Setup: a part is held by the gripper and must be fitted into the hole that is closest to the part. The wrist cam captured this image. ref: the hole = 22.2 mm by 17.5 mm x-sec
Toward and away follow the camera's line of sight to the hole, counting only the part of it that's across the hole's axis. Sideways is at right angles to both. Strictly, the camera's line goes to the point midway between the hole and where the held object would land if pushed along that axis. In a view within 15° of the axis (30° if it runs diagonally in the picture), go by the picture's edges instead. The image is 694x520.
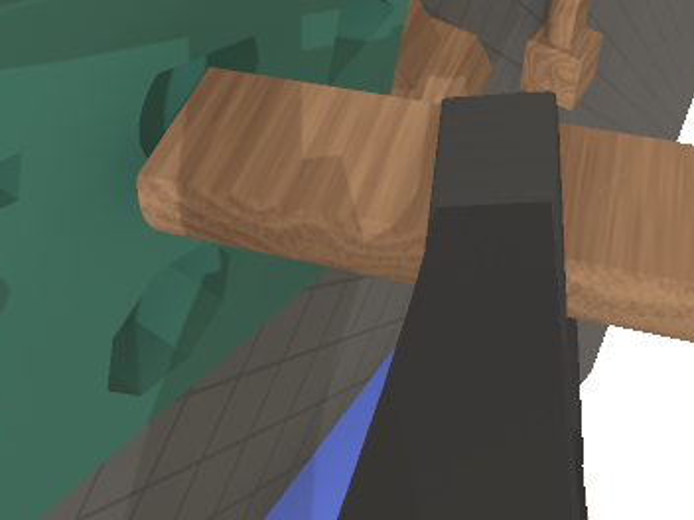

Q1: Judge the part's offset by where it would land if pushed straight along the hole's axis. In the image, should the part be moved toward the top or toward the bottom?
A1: Top
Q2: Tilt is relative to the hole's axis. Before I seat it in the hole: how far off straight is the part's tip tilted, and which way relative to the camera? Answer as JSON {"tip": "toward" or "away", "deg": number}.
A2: {"tip": "toward", "deg": 4.0}
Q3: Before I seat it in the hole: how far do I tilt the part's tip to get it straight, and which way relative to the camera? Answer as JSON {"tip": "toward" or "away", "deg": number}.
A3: {"tip": "away", "deg": 4.0}
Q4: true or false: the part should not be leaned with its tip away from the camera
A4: false
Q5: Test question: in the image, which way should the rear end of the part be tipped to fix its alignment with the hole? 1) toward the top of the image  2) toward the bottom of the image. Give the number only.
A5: 2
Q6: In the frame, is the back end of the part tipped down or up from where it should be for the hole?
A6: up
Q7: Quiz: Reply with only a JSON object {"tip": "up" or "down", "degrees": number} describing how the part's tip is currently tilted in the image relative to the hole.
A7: {"tip": "down", "degrees": 15.5}
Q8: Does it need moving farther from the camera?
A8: Yes.
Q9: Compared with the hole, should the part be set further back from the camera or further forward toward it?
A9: Further back
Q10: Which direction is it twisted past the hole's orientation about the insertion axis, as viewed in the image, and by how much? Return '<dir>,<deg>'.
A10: counterclockwise,25.7
